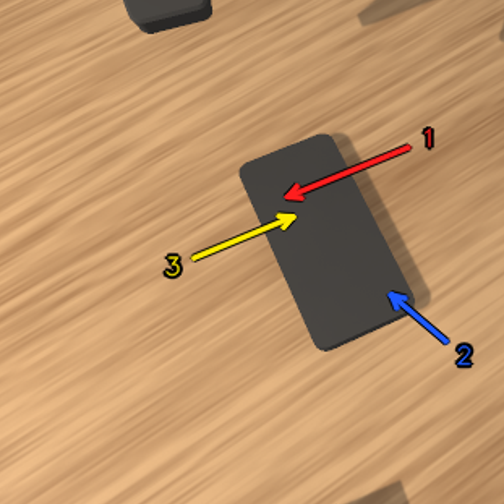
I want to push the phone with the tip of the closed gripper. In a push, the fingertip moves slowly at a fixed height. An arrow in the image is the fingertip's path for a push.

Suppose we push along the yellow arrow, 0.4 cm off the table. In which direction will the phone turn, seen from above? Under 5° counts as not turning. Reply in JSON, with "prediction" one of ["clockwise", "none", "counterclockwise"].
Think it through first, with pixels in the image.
The push goes from [193, 258] to [293, 216].
In the image, it goes mostly right.
The center of mass is at [324, 236].
The push's line passes above the center of mass.
Pushing right, above the center of mass, turns it clockwise.
Answer: {"prediction": "clockwise"}
